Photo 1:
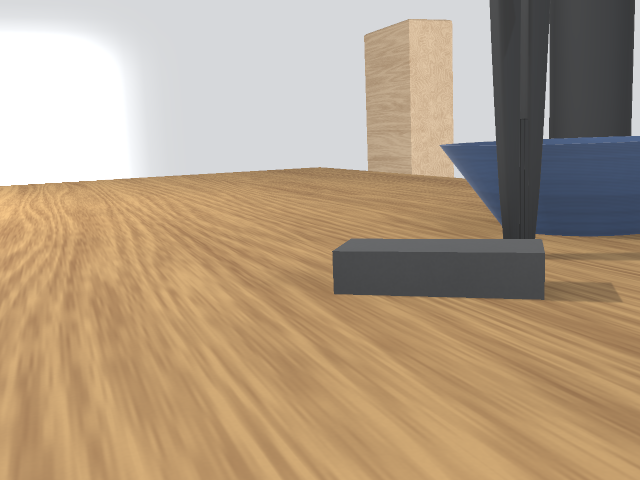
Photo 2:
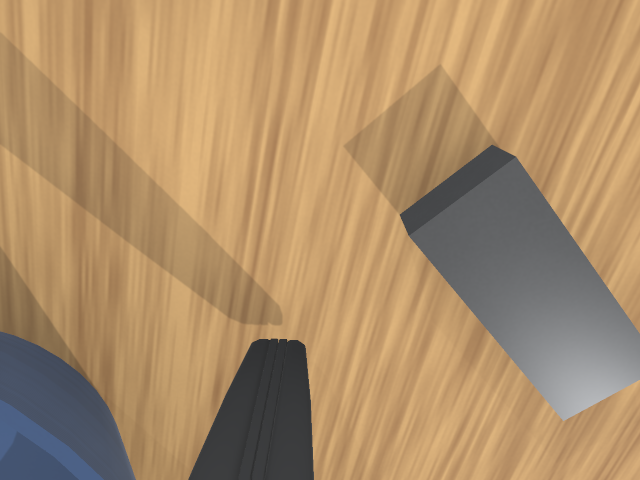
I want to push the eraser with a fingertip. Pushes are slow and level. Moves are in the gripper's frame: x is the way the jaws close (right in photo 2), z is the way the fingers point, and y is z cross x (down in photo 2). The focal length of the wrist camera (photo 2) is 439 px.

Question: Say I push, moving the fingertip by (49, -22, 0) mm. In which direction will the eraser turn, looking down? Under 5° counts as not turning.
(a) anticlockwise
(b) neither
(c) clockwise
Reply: c

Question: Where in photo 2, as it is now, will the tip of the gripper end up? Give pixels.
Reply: (520, 263)

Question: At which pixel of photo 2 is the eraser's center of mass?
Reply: (529, 289)

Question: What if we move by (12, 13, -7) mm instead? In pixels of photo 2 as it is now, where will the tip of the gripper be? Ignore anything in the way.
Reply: (332, 419)
